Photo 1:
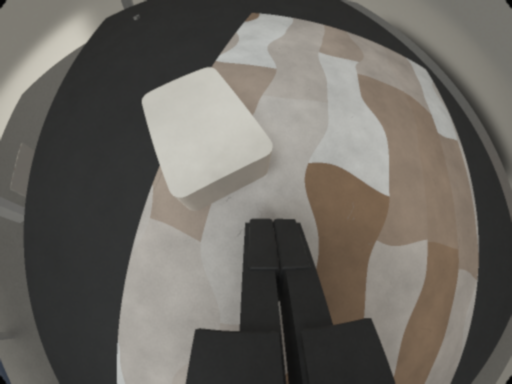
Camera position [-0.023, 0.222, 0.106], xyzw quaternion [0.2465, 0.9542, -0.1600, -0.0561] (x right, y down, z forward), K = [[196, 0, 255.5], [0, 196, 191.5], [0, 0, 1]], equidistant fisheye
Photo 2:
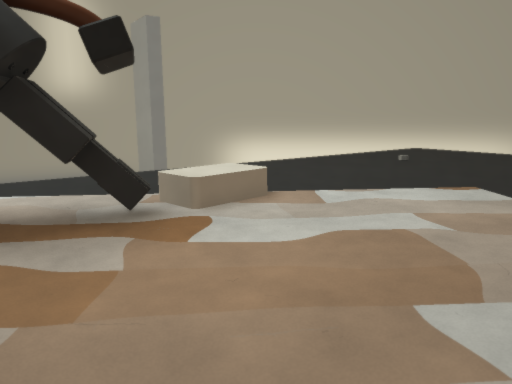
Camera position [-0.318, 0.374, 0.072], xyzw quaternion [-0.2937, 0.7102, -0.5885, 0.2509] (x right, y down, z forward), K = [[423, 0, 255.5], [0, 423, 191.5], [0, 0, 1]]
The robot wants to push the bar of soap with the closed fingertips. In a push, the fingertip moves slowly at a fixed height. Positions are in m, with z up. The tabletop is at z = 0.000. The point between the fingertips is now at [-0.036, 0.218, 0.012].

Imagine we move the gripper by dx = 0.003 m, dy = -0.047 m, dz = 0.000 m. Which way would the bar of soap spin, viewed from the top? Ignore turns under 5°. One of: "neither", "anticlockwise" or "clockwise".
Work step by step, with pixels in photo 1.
The push goes from [271, 236] to [223, 162].
In photo 1, it goes mostly up.
The center of mass is at [199, 128].
The push's line passes through the center of mass.
Pushing up, through the center of mass, slides it with almost no turn.
Answer: neither

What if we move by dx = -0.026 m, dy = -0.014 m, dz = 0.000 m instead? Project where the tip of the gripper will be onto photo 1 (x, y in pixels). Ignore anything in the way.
[300, 188]

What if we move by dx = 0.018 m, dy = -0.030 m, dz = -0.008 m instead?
[212, 205]
